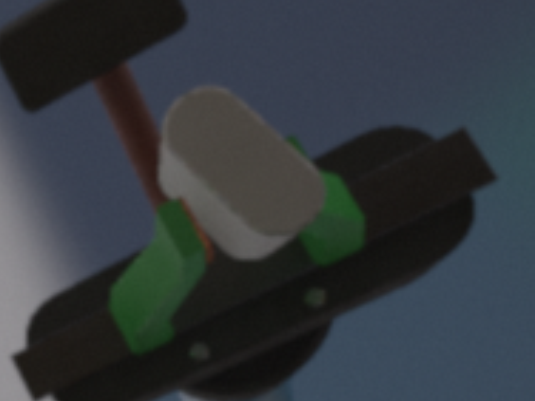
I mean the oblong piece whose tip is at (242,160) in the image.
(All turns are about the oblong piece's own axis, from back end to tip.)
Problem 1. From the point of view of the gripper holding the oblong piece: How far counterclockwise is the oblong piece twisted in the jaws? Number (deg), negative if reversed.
-16
